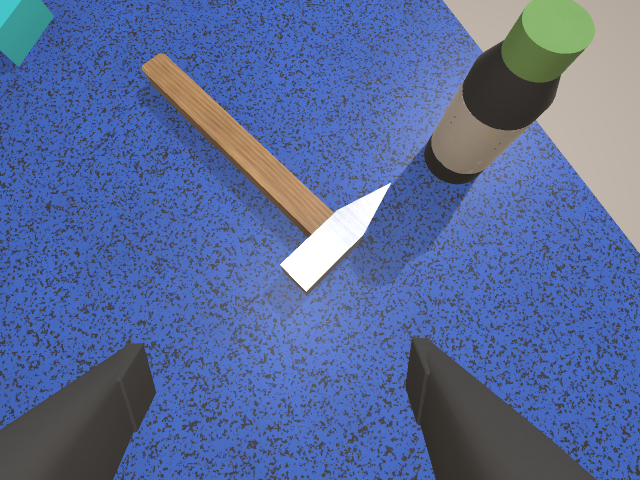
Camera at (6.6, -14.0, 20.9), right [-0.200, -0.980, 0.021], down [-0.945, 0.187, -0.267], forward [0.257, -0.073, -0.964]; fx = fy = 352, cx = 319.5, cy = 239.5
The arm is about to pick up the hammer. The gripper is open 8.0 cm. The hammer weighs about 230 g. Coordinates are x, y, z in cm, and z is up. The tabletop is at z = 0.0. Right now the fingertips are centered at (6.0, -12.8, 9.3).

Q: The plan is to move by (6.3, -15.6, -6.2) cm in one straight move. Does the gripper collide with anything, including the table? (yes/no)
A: no

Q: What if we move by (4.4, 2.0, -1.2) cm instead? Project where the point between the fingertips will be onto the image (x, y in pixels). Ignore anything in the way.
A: (209, 252)

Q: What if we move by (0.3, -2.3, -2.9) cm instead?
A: (342, 340)

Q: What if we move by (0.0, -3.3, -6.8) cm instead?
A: (356, 341)

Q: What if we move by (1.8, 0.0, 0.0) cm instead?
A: (271, 308)

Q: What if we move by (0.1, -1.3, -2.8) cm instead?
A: (320, 351)

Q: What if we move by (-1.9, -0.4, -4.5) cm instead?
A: (306, 401)

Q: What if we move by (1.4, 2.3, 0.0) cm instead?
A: (202, 333)

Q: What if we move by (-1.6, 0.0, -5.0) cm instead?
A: (296, 393)
